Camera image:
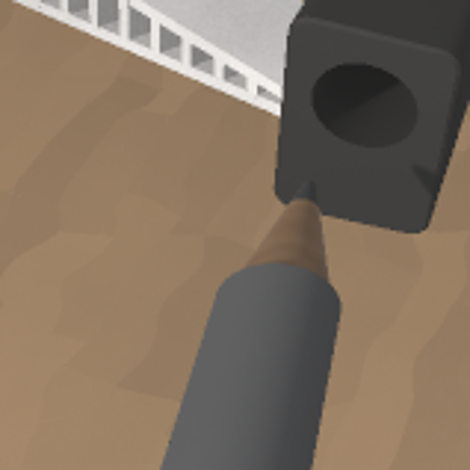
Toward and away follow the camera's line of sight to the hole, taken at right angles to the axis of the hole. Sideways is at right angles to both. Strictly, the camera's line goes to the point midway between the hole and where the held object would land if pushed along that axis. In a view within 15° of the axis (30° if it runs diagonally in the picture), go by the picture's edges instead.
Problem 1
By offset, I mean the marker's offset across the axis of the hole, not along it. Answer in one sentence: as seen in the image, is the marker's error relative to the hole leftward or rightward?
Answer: Its error is leftward.

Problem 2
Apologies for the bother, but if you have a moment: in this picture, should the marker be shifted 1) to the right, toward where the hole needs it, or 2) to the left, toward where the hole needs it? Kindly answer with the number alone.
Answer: 1

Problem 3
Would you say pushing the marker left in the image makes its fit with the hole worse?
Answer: Yes

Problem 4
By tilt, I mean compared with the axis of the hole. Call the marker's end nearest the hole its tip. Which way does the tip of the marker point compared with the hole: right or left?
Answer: Left
